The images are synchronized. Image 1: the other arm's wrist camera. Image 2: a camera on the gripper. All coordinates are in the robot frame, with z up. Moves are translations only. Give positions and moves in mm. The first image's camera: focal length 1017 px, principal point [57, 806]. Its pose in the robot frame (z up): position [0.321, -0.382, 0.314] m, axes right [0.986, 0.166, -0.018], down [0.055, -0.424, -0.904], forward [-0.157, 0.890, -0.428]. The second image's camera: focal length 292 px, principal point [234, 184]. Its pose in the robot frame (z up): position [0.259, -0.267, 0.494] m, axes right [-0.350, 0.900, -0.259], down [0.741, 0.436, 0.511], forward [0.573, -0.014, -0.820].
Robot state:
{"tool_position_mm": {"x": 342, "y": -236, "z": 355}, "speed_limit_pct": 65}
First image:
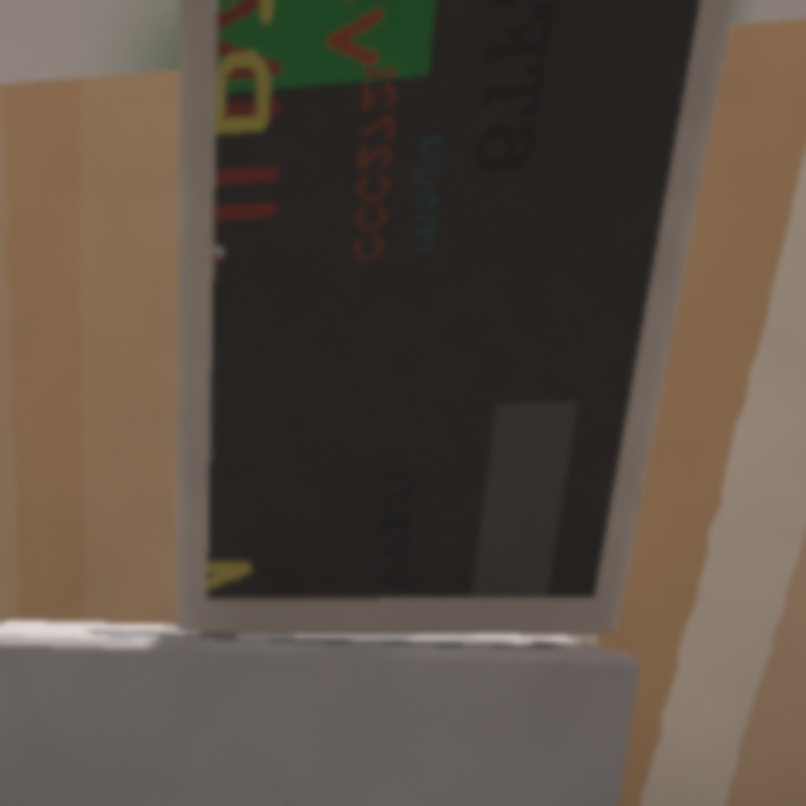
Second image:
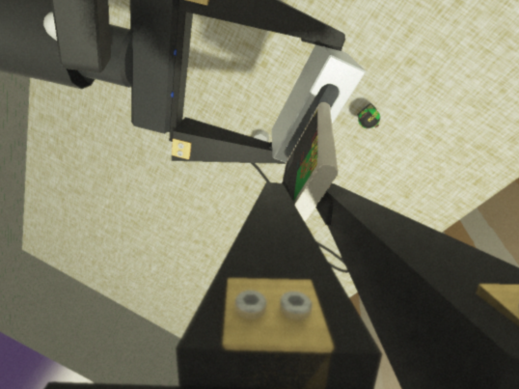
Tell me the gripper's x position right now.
342
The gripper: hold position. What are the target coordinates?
{"x": 342, "y": -236, "z": 355}
